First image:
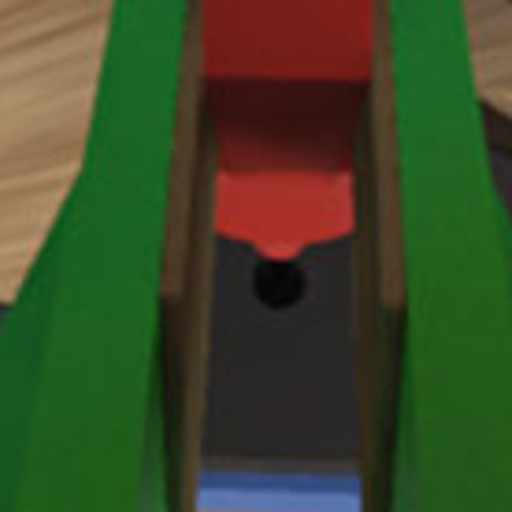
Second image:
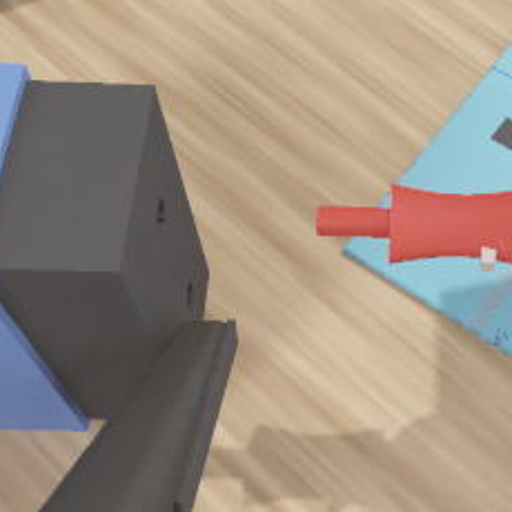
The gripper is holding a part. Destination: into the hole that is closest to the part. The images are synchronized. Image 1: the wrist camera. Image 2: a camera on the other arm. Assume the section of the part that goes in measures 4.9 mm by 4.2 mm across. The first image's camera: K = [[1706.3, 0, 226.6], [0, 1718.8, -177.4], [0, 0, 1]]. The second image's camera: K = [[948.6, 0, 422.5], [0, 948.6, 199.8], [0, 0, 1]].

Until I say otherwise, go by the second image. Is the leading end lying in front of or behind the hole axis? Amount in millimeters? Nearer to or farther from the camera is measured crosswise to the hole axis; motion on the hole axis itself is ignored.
Behind, 0.1 mm

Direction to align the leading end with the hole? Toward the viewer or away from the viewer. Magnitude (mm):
Toward, 0.1 mm

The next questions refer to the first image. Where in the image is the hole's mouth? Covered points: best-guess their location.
(278,281)

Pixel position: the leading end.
(279,230)

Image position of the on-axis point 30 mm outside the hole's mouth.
(279,207)

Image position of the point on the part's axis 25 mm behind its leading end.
(282,152)

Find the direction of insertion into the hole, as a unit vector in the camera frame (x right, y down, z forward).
[0.03, 0.41, 0.91]

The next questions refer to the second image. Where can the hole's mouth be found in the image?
(161,215)

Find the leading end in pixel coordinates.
(317,220)

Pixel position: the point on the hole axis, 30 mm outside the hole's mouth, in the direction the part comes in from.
(378,222)

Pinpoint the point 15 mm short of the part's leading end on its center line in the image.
(425,224)

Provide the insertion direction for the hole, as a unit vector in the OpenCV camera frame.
[-1.00, -0.03, -0.05]

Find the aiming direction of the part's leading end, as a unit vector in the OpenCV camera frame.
[-1.00, -0.03, -0.04]

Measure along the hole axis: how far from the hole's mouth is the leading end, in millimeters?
21.5 mm

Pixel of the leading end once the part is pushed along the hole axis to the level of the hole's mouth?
(161,215)

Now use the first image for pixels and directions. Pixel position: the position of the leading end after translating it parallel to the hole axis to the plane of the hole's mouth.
(278,280)
